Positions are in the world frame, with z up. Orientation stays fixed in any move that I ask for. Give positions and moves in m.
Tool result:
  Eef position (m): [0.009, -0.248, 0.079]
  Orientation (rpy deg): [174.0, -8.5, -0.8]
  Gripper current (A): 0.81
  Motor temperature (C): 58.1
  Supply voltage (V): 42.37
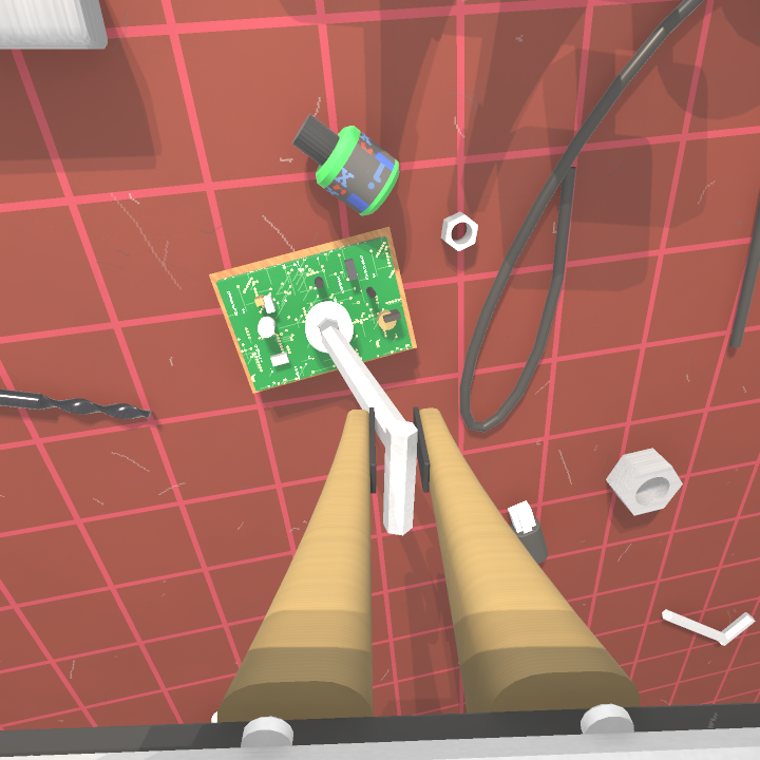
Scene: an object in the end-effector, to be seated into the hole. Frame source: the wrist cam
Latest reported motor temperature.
58.1 C
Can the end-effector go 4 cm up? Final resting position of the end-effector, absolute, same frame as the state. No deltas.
[0.009, -0.248, 0.119]
